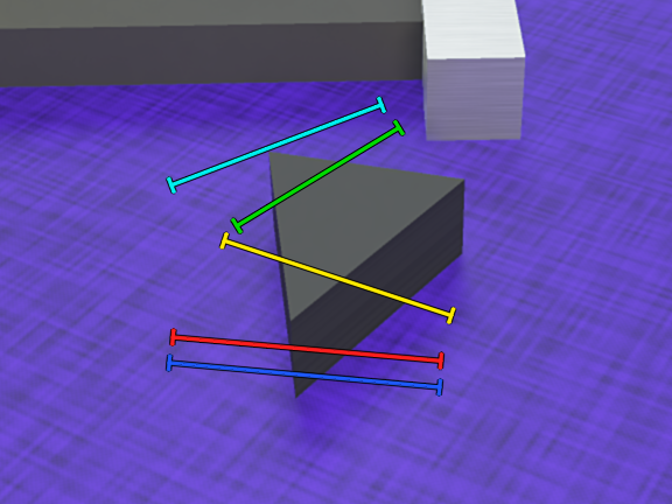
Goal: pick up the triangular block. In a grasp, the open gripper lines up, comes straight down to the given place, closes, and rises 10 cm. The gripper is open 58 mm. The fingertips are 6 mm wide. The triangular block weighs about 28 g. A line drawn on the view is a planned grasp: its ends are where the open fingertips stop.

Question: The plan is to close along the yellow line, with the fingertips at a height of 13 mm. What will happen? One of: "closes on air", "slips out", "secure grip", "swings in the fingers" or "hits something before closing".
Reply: secure grip
